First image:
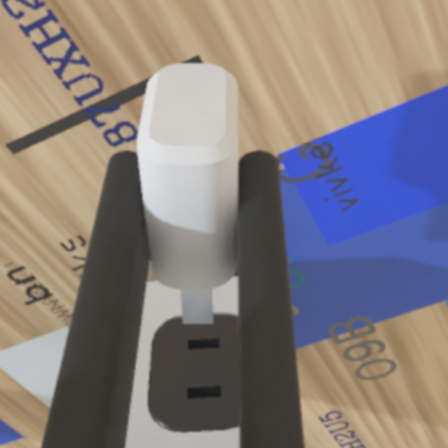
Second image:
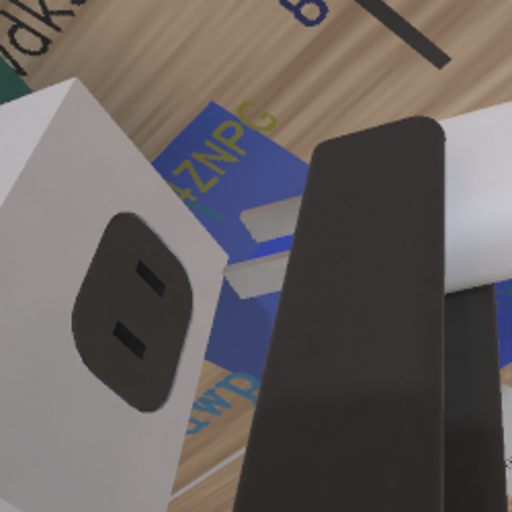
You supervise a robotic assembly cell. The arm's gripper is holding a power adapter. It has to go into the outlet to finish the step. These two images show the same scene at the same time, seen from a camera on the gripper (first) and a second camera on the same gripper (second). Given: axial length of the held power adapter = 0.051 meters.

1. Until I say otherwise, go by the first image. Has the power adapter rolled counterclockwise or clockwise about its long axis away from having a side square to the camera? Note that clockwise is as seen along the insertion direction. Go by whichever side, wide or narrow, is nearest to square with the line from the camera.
Clockwise
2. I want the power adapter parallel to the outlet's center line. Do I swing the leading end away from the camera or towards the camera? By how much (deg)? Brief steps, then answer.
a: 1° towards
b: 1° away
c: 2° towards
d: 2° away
If it were straight, the power adapter would be seen about 41° from end-on
It's seen about 39° from end-on
Its tail end leans 41 - 39 = 2° towards the camera, so its leading end points away from the camera
Answer: c
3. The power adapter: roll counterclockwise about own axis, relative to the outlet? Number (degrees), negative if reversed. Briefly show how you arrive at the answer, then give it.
Across its leading end, its midline runs from [184, 297] to [213, 297]
Matched to the outlet, that would run from [184, 298] to [213, 297]
So it's rolled about 2° clockwise
Answer: -2
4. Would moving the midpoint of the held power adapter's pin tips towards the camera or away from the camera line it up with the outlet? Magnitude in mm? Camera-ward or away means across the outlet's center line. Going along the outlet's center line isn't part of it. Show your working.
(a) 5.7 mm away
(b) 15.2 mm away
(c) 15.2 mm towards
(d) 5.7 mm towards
The first image: leading end at [199, 297], outlet at [203, 367]
The second image: leading end at [239, 254], outlet at [140, 308]
Let g be the gap along the axis, d the offset away from the first image's camera, and s the offset to the right in the first image
s ≈ 0.7 mm
In the first image it looks 14.4 mm out along the axis: 0.57 g + 0.82 d = 14.4
In the second image it looks 16.5 mm out along the axis: 0.82 g + 0.39 d + 0.43 s = 16.5
Solving: g = 17.0 mm, d = 5.7 mm
Answer: d
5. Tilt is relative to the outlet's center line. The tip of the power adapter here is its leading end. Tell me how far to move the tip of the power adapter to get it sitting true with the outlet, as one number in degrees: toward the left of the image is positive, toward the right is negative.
-2°
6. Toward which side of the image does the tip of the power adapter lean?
Left
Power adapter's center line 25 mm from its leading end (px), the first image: [195, 214]
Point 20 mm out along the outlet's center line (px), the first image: [197, 309]
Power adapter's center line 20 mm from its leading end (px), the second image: [352, 226]
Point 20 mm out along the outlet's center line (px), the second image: [249, 275]
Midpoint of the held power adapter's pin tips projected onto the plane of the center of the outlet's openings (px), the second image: [150, 282]
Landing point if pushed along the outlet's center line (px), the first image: [204, 346]
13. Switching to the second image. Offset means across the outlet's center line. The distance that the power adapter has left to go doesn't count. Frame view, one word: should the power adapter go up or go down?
down
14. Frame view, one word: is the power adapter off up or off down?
up
